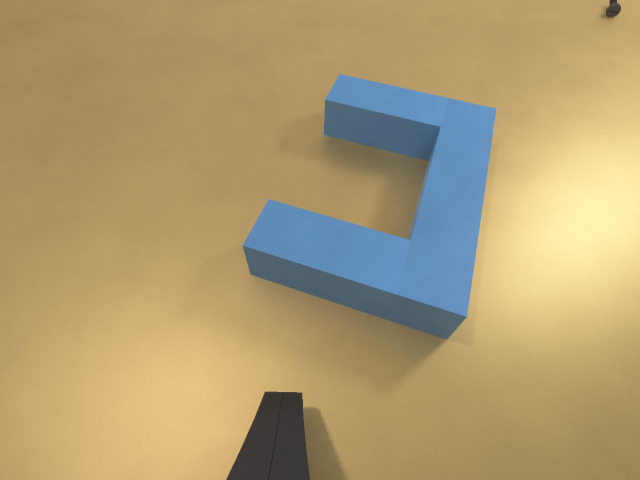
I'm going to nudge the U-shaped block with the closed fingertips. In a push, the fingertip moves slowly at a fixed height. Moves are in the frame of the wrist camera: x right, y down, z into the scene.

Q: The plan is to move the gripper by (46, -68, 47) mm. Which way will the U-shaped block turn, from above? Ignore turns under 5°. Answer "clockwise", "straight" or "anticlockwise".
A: straight
